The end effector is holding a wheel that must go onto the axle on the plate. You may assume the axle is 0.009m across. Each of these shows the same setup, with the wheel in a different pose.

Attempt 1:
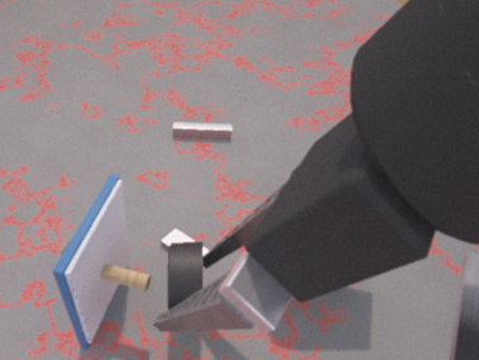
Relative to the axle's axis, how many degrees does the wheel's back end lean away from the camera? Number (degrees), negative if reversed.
4
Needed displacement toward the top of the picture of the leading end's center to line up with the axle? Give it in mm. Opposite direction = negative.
-1.6
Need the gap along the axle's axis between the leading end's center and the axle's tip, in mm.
12.1 mm

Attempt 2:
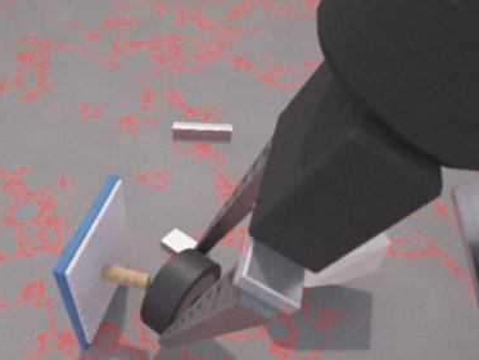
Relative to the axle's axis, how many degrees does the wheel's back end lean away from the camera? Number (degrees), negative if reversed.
-13
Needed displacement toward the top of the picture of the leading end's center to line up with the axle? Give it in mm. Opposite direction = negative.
-1.4
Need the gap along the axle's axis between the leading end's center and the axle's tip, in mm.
11.6 mm

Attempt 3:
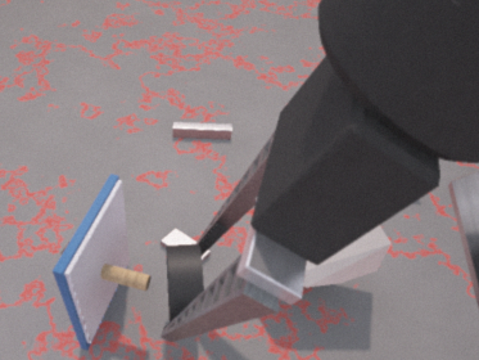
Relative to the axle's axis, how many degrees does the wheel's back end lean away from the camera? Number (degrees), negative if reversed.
9
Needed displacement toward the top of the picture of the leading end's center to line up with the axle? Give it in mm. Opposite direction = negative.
0.9
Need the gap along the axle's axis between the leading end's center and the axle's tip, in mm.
11.6 mm

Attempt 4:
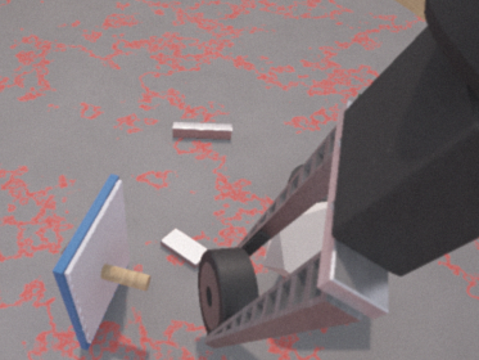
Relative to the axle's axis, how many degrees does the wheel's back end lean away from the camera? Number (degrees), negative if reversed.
18
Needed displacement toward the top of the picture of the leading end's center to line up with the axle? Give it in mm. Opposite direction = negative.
-1.5
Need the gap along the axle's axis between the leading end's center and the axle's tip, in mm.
34.8 mm
